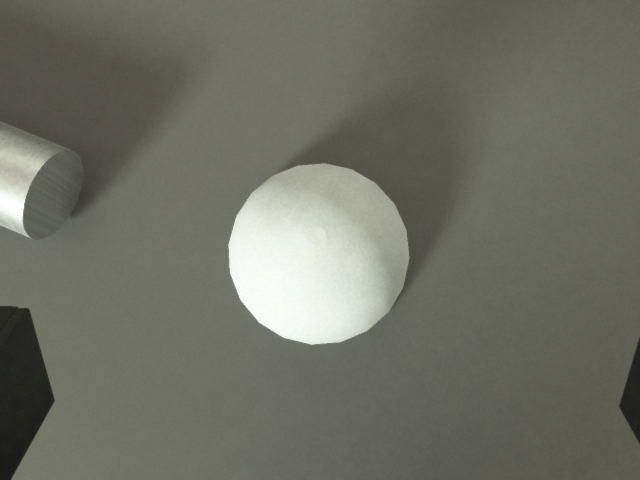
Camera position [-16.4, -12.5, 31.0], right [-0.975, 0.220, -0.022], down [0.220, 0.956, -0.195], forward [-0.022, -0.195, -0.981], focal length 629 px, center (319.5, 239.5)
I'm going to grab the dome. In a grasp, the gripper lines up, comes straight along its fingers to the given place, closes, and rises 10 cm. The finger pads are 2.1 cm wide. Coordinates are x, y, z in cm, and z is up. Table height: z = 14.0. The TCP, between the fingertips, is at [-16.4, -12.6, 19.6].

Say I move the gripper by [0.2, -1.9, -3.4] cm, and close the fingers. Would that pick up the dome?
No

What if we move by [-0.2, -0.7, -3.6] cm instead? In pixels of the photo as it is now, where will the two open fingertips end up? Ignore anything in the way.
[115, 327] and [557, 330]

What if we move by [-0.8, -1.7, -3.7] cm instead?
[136, 279] and [570, 282]

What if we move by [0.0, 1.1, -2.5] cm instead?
[102, 407] and [593, 413]
